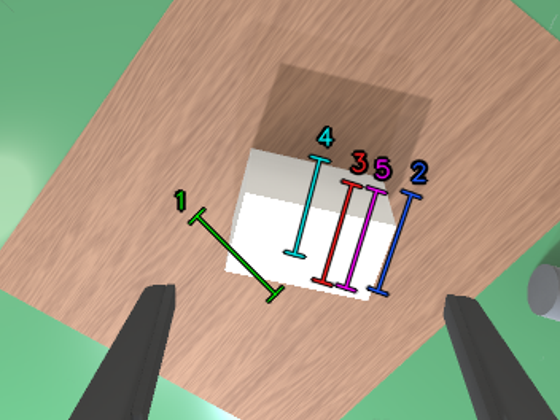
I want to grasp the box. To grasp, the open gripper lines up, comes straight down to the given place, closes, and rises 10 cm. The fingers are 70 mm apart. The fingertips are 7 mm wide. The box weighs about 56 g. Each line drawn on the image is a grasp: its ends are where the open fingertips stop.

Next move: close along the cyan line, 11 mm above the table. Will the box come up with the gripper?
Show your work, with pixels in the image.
Open fingertips: [294, 254] and [319, 158]
Way in: clear.
The fingers overlap it by 40 mm from their tips.
Width at the pads: 52 mm
Once gripped, the pads press on it head-on.
Weight: about 56 g
Center of mass: [307, 222], 1 mm horizontally from the middle of where it's gripped
The pads can hold that.
Answer: Yes.
